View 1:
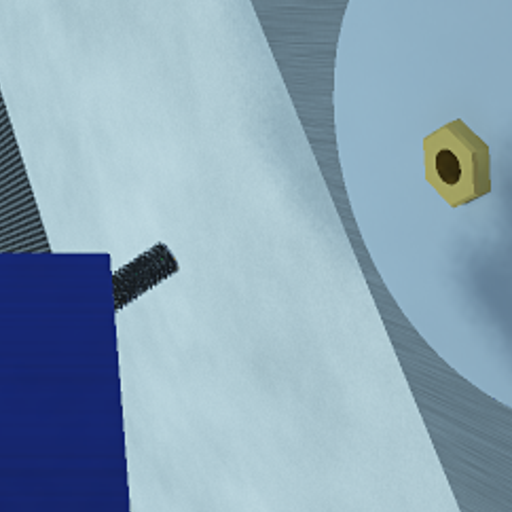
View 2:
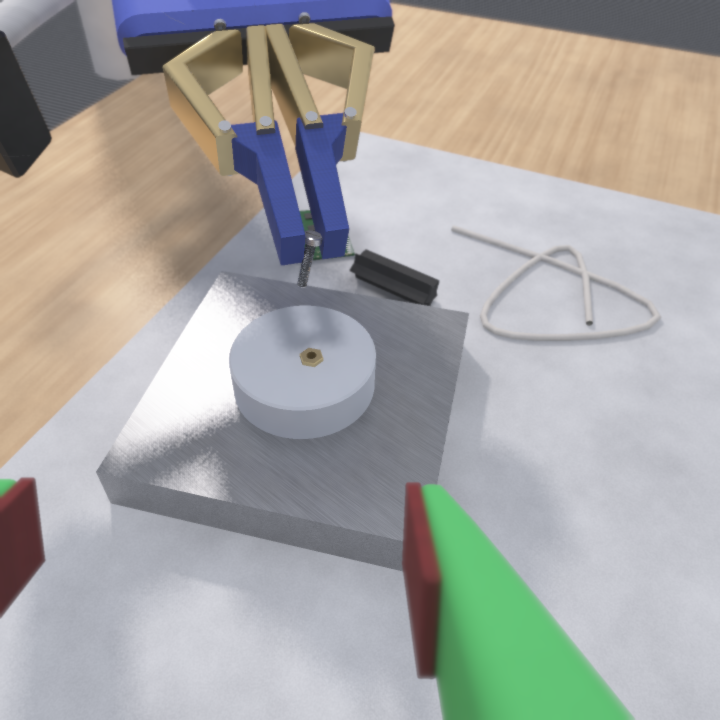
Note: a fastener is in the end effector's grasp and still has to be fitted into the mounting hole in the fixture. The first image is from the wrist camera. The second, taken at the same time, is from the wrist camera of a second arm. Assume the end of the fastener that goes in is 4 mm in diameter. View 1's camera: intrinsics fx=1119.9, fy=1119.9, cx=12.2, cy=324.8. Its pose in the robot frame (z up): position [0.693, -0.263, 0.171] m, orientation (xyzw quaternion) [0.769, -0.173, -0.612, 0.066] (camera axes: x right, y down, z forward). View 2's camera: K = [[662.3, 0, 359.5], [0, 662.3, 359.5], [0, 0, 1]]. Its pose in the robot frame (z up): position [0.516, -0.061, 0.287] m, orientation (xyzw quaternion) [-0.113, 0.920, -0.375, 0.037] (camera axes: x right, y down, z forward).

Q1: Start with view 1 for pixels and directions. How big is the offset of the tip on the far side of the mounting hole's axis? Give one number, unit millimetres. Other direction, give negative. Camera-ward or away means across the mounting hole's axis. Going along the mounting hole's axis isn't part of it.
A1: -2.3

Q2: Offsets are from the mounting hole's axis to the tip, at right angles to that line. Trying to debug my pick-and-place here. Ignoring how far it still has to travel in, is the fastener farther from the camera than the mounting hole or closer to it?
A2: Closer

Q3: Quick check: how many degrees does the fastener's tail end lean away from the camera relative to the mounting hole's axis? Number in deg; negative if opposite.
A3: 8

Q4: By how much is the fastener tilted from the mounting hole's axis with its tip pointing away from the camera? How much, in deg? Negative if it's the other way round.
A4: -8

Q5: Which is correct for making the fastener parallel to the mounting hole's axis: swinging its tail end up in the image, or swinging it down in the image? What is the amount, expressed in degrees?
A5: 15° up

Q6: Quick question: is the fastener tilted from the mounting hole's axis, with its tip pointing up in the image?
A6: Yes
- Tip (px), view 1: (169, 256)
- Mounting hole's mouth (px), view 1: (447, 166)
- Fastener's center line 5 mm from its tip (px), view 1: (131, 281)
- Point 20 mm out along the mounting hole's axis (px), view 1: (302, 216)
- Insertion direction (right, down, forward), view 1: [0.92, -0.31, 0.24]
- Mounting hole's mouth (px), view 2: (311, 355)
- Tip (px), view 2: (301, 285)
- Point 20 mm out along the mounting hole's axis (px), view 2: (309, 320)
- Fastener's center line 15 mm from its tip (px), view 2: (309, 250)
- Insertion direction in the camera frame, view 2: [-0.02, 0.70, 0.72]
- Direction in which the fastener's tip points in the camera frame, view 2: [-0.24, 0.80, 0.55]
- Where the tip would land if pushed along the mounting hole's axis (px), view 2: (305, 354)
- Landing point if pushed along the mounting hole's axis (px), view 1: (458, 158)

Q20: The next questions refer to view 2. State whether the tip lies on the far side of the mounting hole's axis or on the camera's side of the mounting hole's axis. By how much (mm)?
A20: 0.6 mm to the far side

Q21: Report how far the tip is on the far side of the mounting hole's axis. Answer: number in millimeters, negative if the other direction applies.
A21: 0.6

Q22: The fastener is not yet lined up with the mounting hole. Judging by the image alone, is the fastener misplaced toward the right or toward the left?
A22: Toward the left

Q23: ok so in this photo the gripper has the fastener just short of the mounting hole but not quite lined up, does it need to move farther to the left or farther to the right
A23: farther to the right
